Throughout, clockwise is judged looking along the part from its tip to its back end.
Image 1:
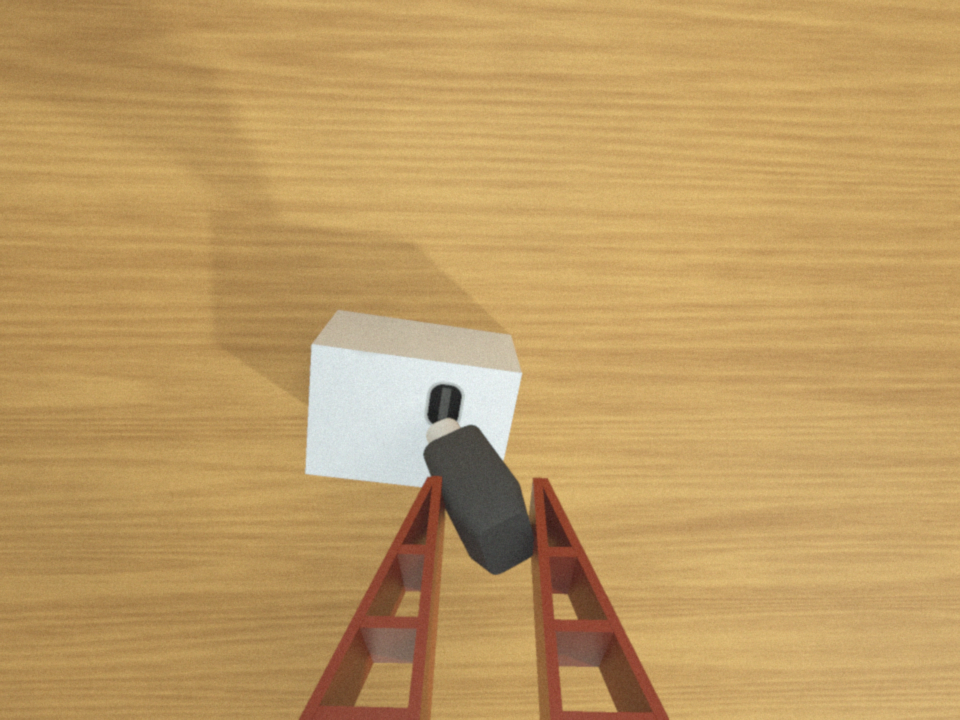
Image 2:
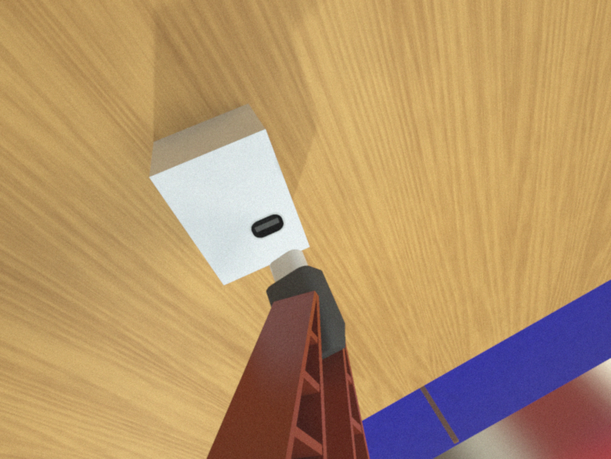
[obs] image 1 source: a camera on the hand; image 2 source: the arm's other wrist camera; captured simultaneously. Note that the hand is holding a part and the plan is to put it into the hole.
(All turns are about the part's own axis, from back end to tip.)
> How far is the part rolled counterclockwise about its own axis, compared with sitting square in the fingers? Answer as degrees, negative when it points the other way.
-13
